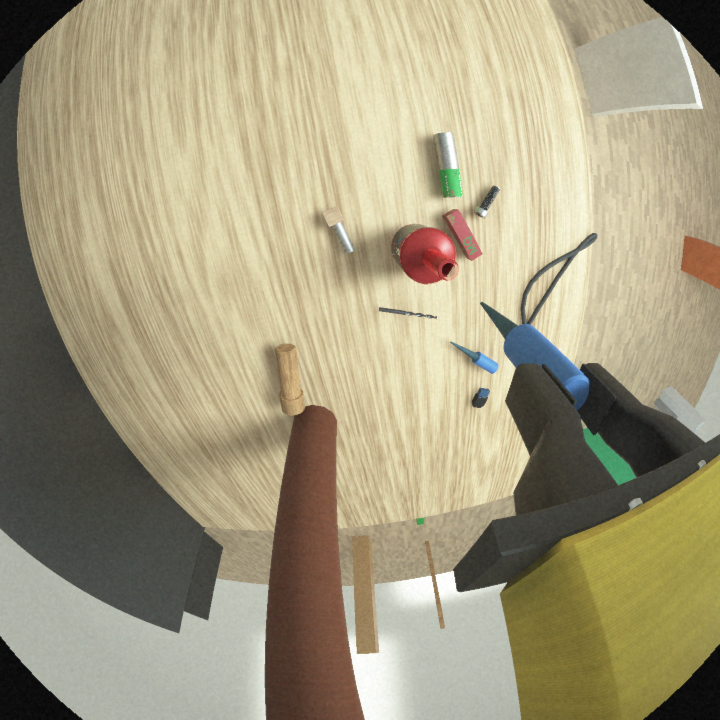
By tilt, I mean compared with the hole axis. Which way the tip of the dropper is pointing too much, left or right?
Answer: It points too much to the right.
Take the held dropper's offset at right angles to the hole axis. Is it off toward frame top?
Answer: No
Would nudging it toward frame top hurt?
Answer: No
